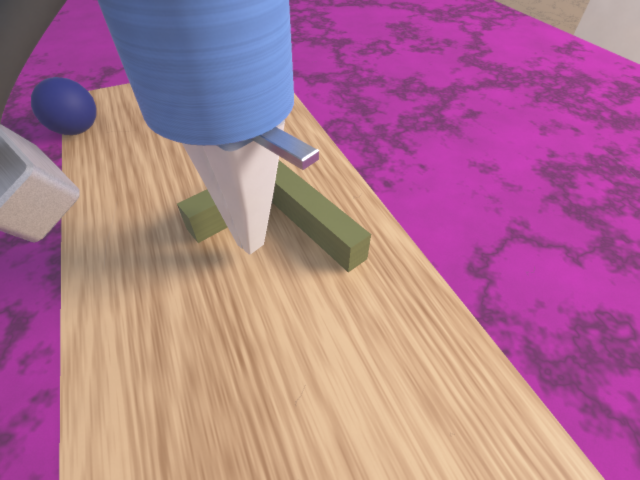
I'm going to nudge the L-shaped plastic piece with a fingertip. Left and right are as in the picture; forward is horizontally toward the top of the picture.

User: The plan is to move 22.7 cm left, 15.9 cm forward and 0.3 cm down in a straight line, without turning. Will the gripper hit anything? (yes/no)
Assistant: yes
